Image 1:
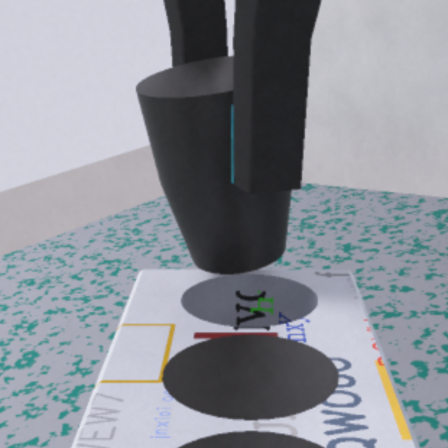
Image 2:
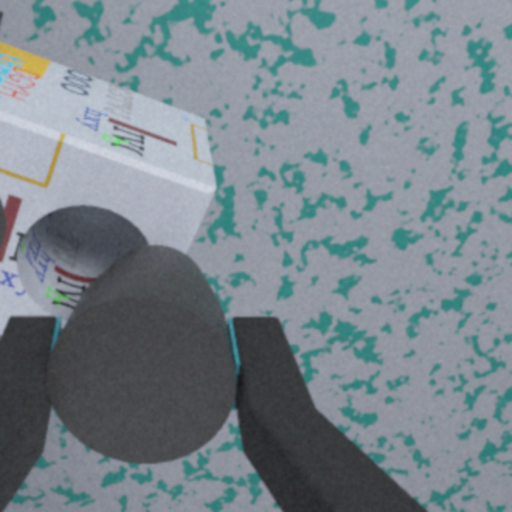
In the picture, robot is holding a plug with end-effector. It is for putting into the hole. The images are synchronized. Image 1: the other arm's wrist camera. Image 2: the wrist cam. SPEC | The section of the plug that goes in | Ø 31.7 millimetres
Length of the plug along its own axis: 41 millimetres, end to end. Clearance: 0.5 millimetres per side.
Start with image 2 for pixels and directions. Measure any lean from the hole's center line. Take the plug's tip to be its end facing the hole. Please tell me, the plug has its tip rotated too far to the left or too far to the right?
Too far to the right.
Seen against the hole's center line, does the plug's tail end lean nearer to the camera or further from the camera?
Nearer
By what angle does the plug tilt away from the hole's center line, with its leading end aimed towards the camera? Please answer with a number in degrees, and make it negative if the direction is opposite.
-9
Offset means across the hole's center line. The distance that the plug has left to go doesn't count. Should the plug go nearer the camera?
Yes
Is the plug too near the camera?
No
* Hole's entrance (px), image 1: (249, 298)
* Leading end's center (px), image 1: (239, 251)
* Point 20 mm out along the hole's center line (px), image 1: (249, 212)
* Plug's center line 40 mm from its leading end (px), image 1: (213, 78)
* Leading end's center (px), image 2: (155, 293)
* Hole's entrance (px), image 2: (86, 267)
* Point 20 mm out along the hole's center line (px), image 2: (77, 315)
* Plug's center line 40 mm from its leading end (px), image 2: (140, 382)
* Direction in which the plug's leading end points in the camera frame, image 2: [0.07, -0.33, 0.94]
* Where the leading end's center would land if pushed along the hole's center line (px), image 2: (156, 280)
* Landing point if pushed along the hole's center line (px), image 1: (239, 273)
